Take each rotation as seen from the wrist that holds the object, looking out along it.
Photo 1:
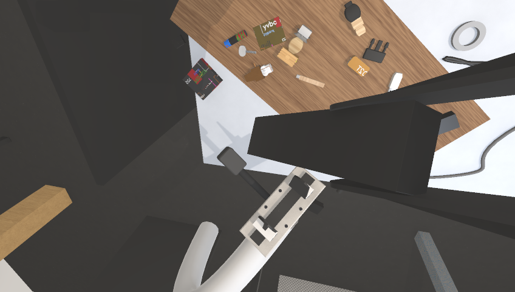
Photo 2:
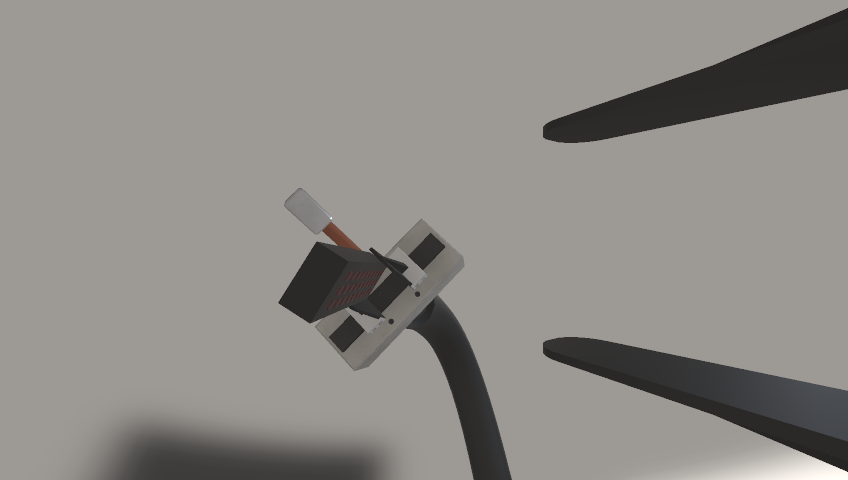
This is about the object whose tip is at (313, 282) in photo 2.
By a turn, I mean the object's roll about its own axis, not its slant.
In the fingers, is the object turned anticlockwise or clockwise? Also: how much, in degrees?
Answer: 12° clockwise
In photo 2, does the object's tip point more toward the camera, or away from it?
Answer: Toward
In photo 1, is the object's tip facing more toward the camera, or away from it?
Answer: Away
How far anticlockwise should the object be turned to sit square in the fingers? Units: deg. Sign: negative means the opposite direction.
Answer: 12
